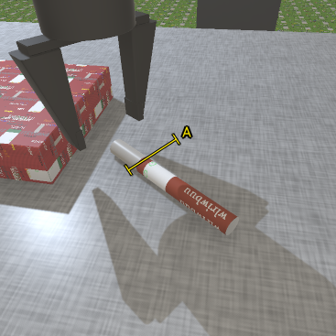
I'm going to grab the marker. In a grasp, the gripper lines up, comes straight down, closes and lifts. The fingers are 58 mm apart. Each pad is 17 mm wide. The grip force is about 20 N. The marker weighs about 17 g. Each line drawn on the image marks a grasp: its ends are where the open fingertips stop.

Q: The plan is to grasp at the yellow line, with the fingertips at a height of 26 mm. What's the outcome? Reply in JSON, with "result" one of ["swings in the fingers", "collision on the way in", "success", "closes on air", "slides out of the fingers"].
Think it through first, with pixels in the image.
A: Open fingertips: (128, 170) and (176, 139)
Way in: clear.
Between the pads: nothing. They close 10 mm short of it.
Answer: {"result": "closes on air"}
